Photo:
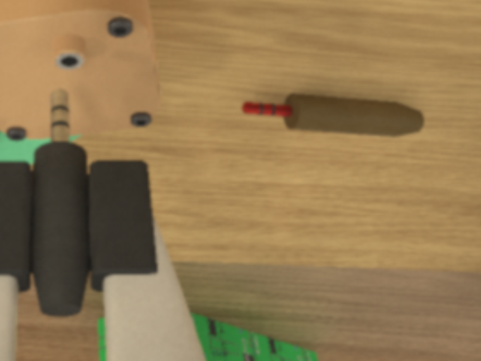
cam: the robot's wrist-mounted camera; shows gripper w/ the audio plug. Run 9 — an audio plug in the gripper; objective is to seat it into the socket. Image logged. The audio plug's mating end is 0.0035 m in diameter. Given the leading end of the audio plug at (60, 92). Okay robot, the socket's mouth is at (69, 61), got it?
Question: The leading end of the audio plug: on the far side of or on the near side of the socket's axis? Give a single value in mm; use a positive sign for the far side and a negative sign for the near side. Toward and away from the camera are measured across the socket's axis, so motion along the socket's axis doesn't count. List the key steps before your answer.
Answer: Leading end at (60, 92), socket at (69, 61)
Gap along the axis ≈ 7.6 mm
Pushed straight in, it lands at (59, 61)
Its miss has a component of 0.4 px to the near side
Scale that way ≈ 2.95 px/mm
Offset = 0.4 / 2.95 = 0.1 mm
Final answer: -0.1
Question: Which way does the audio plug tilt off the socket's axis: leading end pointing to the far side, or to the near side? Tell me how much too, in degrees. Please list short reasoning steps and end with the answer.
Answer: If it were straight, the audio plug would be seen about 56° from end-on
It's seen about 54° from end-on
Its back end leans 56 - 54 = 2° to the near side, so its leading end points to the far side
Final answer: 2° to the far side
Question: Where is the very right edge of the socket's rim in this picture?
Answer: (78, 61)
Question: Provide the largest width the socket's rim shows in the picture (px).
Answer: 18
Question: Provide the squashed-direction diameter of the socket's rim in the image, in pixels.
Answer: 11
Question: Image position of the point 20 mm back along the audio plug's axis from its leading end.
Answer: (60, 184)
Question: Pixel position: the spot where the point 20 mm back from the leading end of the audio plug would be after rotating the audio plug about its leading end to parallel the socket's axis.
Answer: (60, 186)
